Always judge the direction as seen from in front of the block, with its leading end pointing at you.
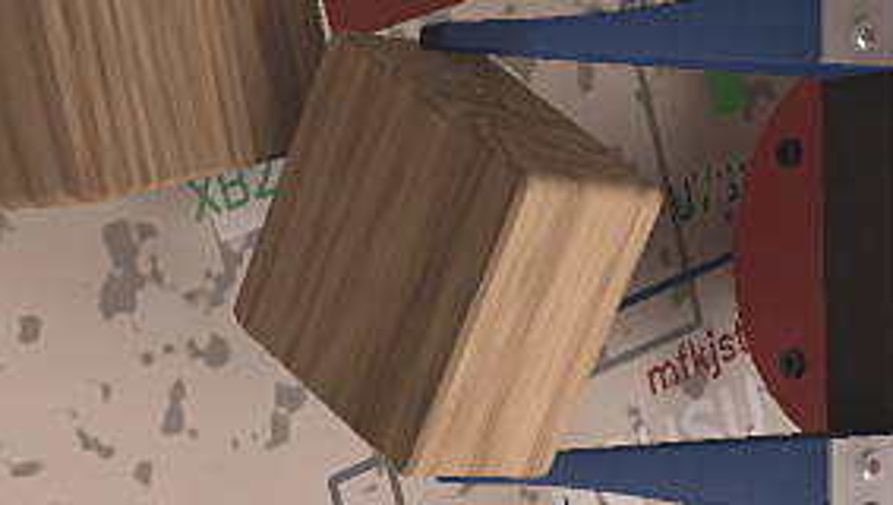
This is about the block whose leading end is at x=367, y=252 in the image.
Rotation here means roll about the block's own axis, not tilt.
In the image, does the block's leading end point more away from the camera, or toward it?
toward
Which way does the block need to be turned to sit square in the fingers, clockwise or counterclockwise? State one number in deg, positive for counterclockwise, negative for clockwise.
31
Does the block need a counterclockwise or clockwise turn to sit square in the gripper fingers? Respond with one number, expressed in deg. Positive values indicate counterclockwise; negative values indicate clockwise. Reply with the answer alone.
31
